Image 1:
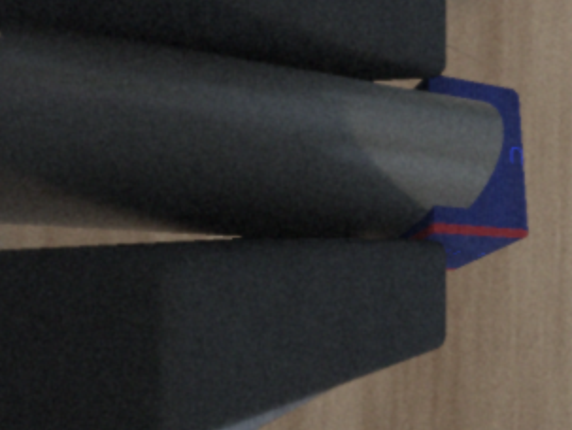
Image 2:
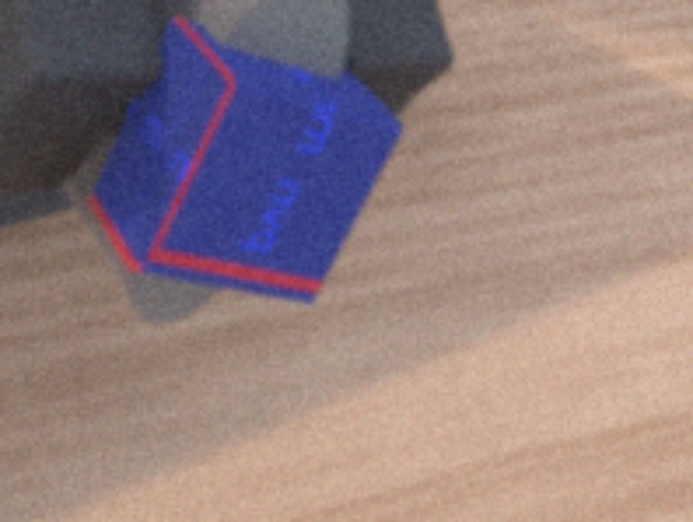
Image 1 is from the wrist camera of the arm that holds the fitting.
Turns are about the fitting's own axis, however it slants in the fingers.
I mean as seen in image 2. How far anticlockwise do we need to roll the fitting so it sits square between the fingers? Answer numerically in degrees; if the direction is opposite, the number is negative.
15.0
